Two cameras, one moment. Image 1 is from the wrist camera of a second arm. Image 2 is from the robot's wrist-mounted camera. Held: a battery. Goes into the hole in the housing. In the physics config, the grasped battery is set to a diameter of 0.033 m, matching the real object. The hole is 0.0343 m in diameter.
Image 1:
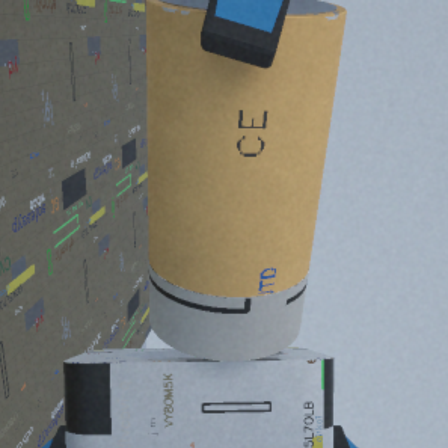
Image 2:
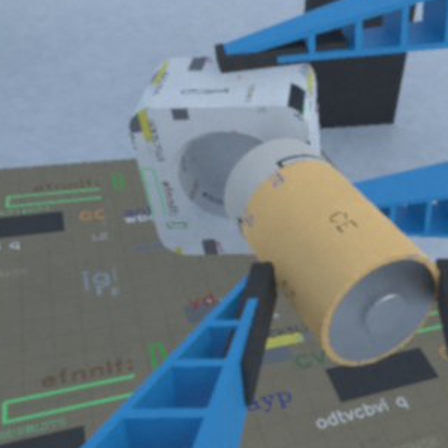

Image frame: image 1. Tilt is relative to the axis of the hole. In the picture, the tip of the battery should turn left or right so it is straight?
right

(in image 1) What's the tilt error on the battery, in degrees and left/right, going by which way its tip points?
3.4° left

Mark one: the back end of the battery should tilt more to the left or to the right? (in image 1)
left

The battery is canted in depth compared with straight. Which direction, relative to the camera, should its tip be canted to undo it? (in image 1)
Toward the camera

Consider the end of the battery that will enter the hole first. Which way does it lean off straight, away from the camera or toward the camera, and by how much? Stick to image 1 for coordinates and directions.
Away from the camera, 30.3°

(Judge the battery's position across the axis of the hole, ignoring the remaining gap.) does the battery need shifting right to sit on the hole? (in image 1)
no

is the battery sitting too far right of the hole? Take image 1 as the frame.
yes

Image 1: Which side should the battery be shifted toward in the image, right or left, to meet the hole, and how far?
Left, 4.7 mm

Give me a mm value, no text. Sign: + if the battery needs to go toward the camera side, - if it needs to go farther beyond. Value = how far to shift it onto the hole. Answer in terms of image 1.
-15.0

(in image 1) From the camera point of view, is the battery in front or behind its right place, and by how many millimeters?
In front, 15.0 mm
